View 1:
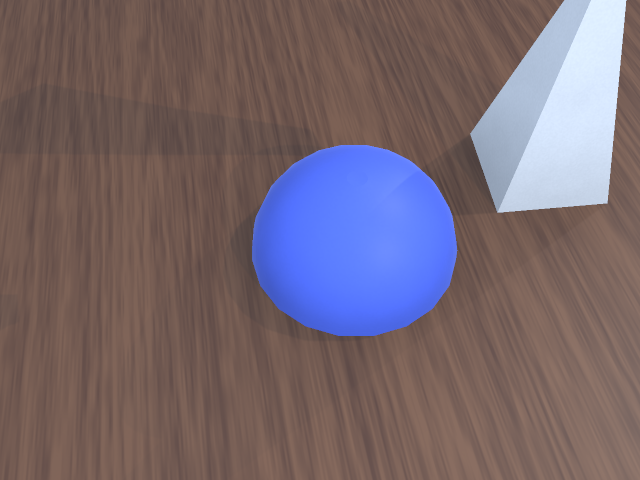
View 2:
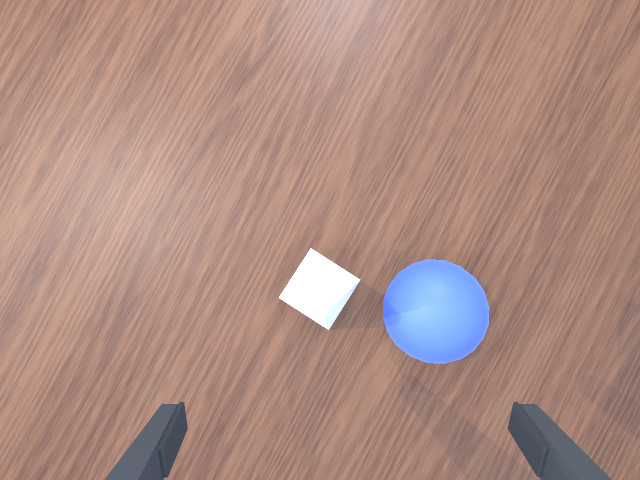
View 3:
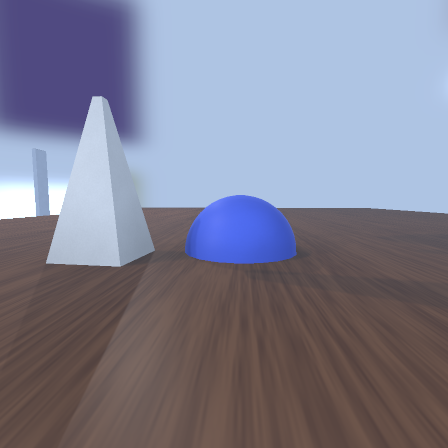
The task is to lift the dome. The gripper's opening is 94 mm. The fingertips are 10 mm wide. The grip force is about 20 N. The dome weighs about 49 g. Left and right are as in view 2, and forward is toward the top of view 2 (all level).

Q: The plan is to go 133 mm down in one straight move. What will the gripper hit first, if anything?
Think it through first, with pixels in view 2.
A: Path of the gripper's tip: (349, 414) to (330, 322)
Height above the table: 138 mm to 4 mm
After 109 mm, a finger hits the dome at (419, 331).
Answer: The dome
